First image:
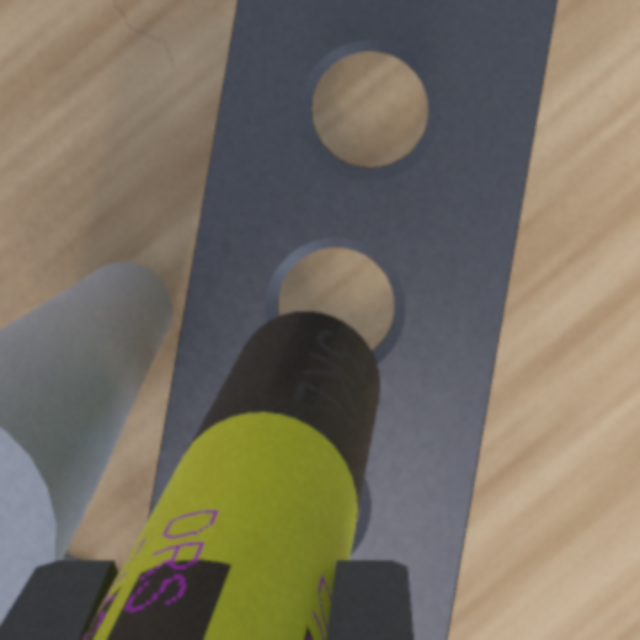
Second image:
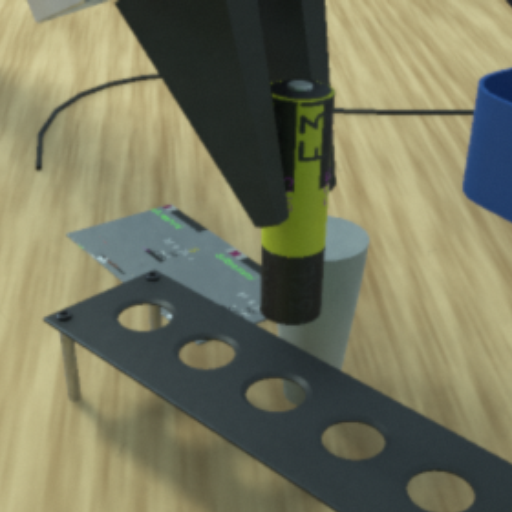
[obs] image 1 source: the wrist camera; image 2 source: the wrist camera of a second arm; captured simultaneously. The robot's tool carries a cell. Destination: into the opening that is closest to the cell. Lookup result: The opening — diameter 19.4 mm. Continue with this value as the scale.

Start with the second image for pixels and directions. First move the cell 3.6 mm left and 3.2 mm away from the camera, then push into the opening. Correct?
Not yet. Tilt the cell's rear end 2° toward the camera, pivoting on its tip. Then make that move, and guide it straight in.
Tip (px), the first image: (307, 382)
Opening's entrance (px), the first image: (335, 308)
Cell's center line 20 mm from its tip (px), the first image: (268, 491)
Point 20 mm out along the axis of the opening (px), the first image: (317, 370)
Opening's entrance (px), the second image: (275, 391)
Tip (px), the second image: (290, 311)
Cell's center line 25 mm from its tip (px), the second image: (293, 233)
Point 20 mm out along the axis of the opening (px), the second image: (277, 339)
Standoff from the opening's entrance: 32.2 mm
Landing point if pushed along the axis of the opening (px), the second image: (287, 397)
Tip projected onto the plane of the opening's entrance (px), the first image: (339, 279)
